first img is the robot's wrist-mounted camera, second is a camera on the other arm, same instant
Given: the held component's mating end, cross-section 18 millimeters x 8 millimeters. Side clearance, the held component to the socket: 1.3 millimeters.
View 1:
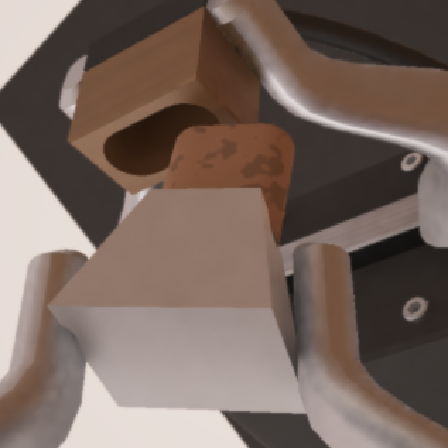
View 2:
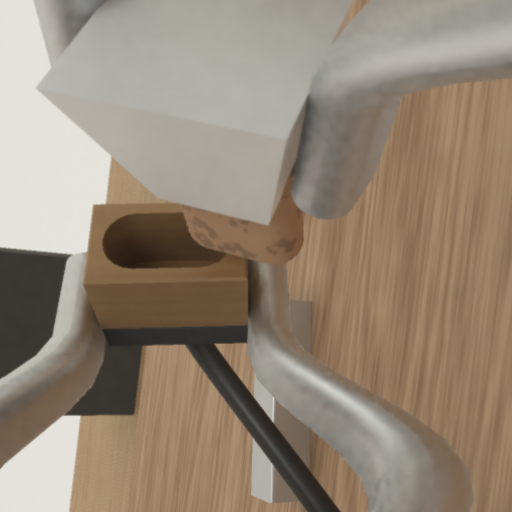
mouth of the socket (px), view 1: [161, 141]
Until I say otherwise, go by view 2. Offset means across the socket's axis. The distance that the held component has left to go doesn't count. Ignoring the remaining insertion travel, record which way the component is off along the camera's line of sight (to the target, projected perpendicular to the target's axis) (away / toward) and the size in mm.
Toward, 3.7 mm
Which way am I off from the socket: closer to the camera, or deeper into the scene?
Closer to the camera.
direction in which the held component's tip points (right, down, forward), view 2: [0.11, 0.57, 0.82]
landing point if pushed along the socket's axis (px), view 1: [237, 120]
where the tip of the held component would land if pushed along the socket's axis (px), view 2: [246, 252]
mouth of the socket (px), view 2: [167, 239]
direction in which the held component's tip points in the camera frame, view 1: [0.12, -0.80, 0.58]
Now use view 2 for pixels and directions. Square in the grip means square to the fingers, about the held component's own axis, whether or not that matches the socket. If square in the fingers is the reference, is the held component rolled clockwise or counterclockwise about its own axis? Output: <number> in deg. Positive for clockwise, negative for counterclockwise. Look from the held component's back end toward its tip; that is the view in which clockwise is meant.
-10
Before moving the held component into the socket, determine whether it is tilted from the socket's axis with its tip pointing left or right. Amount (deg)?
right, 6°
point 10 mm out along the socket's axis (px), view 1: [155, 189]
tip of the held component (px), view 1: [235, 143]
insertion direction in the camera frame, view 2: [-0.01, 0.54, 0.84]
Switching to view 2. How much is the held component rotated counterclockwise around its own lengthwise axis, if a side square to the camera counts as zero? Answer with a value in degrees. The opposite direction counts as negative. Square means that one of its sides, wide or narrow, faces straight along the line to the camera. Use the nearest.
-30
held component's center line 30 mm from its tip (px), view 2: [216, 81]
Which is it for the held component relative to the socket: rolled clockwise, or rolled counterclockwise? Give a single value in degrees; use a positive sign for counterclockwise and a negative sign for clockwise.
-23
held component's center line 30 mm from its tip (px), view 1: [197, 314]
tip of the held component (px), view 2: [246, 235]
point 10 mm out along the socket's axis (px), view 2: [160, 201]
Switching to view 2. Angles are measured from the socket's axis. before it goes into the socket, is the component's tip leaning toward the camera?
yes
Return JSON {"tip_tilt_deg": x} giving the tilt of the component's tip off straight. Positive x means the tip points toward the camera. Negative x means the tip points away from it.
{"tip_tilt_deg": 3}
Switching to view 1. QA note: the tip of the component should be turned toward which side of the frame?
Left
